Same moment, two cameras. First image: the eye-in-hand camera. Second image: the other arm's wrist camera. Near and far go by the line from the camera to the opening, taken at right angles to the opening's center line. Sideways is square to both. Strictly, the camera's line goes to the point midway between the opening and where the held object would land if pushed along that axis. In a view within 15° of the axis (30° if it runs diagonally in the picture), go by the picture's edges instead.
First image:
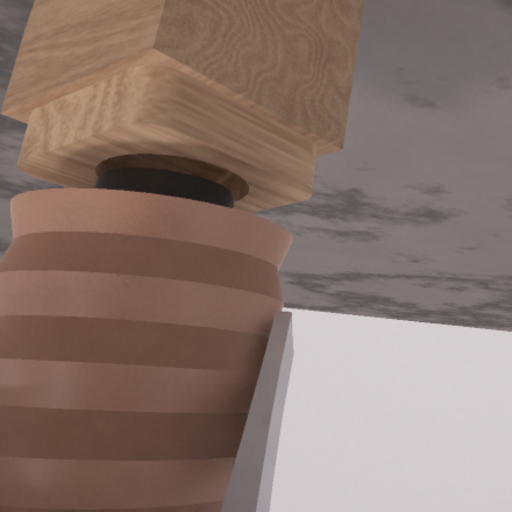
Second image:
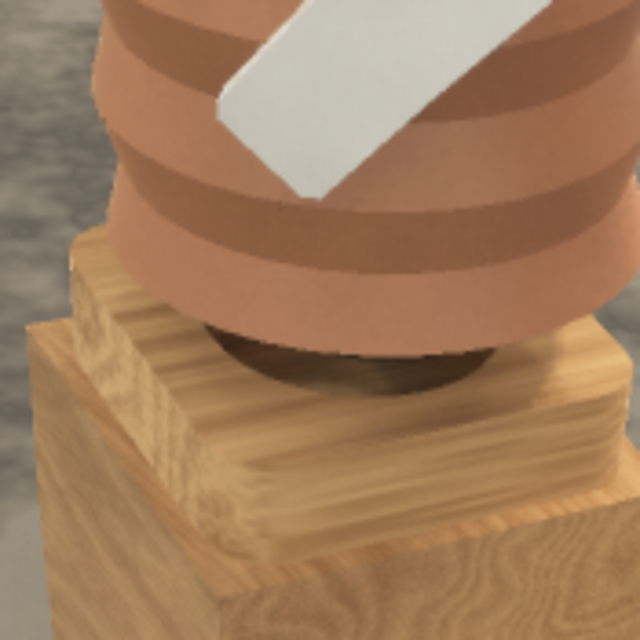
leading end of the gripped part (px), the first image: (168, 186)
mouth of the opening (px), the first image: (175, 182)
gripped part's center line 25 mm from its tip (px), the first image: (142, 319)
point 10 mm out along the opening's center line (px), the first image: (166, 231)
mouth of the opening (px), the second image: (352, 311)
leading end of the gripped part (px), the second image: (383, 296)
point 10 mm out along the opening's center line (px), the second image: (356, 213)
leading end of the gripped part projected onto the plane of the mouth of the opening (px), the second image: (382, 315)
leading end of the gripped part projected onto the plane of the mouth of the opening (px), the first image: (170, 177)

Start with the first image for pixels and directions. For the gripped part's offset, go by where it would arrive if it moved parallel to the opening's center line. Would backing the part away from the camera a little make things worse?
No

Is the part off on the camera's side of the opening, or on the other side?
the camera's side

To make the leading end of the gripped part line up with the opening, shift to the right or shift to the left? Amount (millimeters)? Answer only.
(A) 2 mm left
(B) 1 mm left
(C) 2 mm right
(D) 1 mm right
D

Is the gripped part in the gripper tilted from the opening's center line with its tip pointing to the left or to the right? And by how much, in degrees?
right, 1 degree

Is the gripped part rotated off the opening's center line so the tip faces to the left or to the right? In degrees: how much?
right, 1 degree

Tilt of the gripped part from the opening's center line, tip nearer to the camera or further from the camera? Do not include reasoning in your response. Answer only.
nearer
